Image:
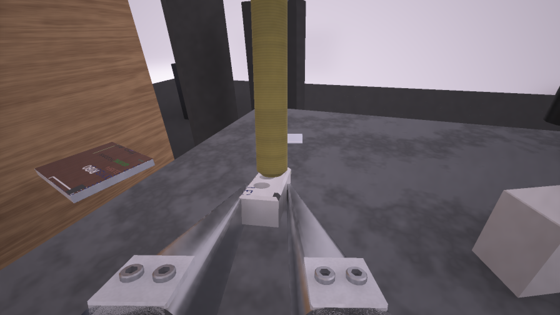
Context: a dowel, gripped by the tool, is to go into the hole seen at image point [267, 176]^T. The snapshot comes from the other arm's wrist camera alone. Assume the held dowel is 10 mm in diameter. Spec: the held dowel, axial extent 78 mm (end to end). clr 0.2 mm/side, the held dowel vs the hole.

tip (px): [272, 173]
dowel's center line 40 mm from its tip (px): [269, 39]
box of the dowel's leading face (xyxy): [261, 170, 282, 177]
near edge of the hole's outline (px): [267, 179]
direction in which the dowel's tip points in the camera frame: [0.00, 0.96, 0.26]
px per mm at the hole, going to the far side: 0.5
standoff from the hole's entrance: 28.2 mm
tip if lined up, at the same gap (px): [267, 135]
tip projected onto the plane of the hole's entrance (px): [271, 248]
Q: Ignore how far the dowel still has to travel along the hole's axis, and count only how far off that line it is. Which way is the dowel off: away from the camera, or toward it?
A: toward
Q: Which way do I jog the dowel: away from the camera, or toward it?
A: away
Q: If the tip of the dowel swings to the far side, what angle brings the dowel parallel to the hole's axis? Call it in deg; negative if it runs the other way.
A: -1
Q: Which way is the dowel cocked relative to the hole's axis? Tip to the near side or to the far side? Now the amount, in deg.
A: far side, 1°
